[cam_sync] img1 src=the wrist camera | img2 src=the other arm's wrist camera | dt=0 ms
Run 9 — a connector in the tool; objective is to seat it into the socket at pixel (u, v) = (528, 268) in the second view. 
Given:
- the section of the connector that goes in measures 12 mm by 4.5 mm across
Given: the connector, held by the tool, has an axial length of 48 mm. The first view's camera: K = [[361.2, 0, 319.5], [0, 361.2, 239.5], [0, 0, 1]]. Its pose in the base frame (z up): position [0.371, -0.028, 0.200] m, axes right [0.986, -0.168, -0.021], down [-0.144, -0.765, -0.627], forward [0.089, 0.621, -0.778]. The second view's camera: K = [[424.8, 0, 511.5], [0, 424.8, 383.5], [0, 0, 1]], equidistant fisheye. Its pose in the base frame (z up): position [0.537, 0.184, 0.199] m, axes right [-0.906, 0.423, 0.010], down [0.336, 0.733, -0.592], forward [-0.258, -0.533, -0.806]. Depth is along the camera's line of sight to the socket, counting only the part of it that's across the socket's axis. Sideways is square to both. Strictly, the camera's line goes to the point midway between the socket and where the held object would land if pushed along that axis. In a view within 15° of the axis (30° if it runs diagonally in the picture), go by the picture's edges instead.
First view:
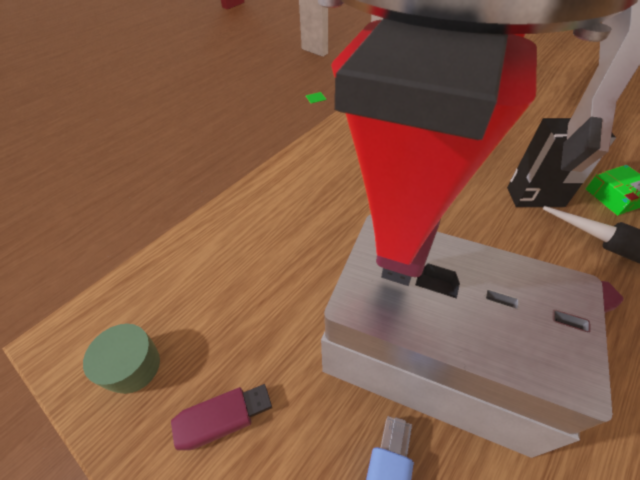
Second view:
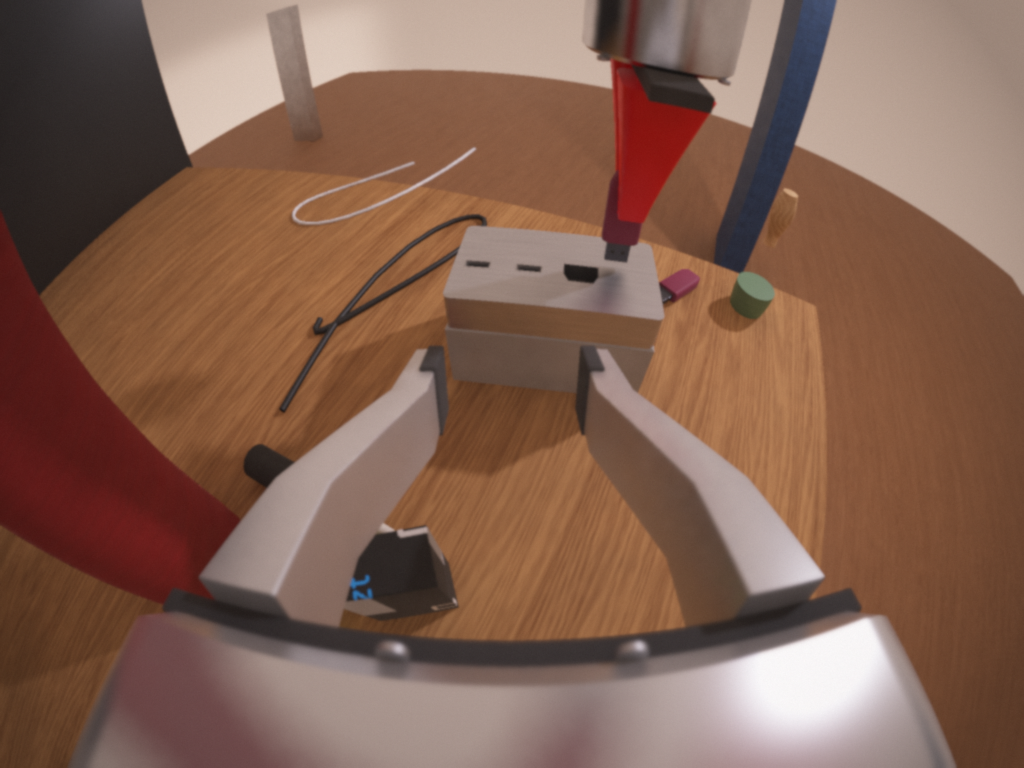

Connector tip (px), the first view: [395, 277]
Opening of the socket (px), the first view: [502, 299]
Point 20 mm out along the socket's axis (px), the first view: [521, 272]
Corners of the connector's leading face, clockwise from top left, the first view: [383, 269], [411, 277], [408, 286], [380, 277]
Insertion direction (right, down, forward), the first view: [0.02, 0.63, 0.78]
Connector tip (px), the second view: [615, 259]
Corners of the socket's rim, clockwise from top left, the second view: [517, 264], [541, 266], [540, 272], [516, 270]
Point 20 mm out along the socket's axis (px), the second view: [530, 235]
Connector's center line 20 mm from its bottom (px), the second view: [622, 225]
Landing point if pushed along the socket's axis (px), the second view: [613, 266]
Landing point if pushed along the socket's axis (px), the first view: [394, 283]
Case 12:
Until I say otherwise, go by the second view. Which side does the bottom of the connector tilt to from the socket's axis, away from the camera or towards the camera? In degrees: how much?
Towards, 3°
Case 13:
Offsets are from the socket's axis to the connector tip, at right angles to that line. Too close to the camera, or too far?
Too far.
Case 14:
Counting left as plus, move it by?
43.0 mm
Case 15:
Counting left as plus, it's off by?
-43.0 mm
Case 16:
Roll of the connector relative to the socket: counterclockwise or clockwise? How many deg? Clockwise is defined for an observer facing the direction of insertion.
0°
